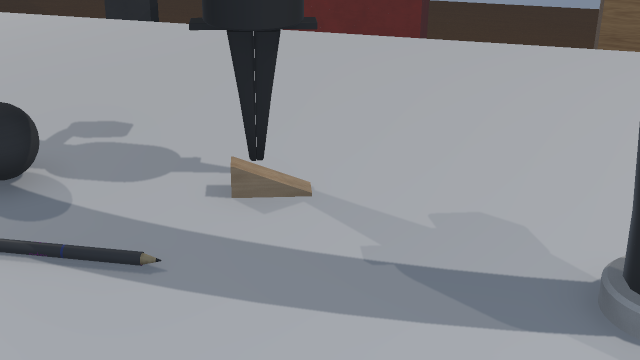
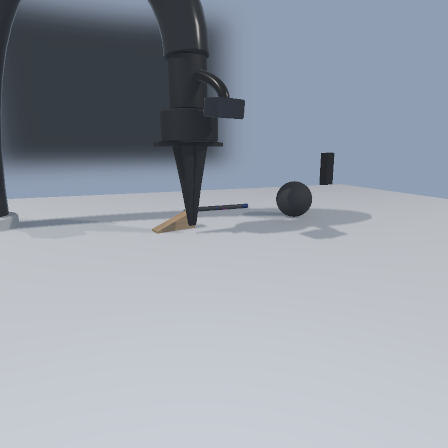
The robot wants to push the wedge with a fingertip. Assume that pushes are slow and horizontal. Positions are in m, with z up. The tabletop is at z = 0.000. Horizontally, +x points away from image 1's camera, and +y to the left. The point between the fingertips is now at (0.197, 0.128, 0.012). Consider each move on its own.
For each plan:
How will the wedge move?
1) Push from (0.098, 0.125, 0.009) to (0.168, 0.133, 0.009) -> It slides, and turns clockwise by about 35° (seen from above).
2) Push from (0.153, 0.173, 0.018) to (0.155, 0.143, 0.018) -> It slides along with almost no turn.
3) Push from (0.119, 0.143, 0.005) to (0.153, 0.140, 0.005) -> It slides, and turns clockwise by about 15° (seen from above).
